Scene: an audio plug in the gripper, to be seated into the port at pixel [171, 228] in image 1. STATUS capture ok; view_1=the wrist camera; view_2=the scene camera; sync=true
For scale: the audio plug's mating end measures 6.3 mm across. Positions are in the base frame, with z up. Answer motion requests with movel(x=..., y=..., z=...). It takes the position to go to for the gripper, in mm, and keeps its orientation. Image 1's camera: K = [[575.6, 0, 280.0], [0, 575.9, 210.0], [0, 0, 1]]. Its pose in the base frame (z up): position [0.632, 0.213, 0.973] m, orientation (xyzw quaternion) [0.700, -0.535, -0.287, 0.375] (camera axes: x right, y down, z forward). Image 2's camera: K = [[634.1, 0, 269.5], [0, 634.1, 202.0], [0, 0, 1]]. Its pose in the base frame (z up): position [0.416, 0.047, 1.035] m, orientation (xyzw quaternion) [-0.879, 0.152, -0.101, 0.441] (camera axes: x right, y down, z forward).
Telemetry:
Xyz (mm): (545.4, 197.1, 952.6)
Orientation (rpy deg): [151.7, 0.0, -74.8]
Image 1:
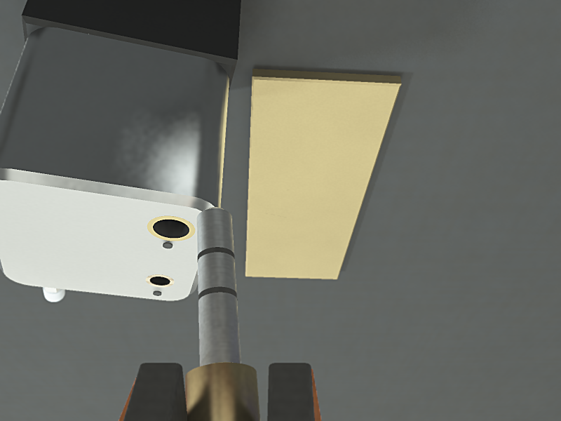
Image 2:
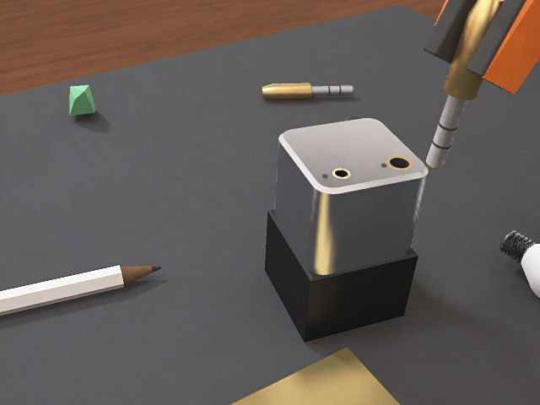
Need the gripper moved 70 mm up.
movel(x=545.4, y=197.1, z=1022.6)
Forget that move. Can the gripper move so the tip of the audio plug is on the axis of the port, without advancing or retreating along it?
movel(x=535.5, y=204.0, z=952.6)
